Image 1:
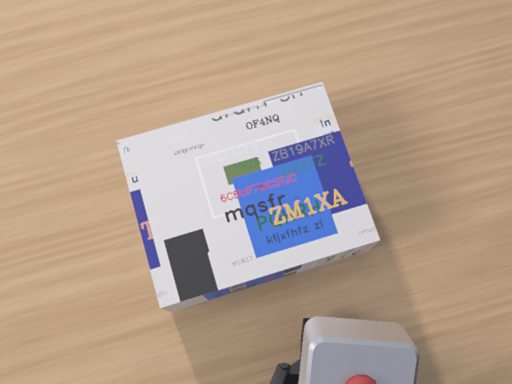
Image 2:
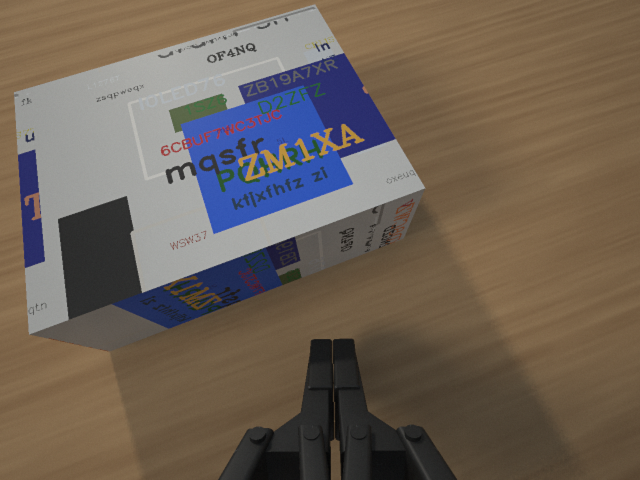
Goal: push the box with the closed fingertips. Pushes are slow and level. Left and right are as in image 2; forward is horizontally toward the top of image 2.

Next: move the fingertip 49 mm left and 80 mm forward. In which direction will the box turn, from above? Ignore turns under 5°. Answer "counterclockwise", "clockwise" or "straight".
straight

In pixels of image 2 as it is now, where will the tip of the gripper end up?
(233, 195)

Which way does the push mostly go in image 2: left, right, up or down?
up

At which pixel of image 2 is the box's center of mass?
(217, 168)
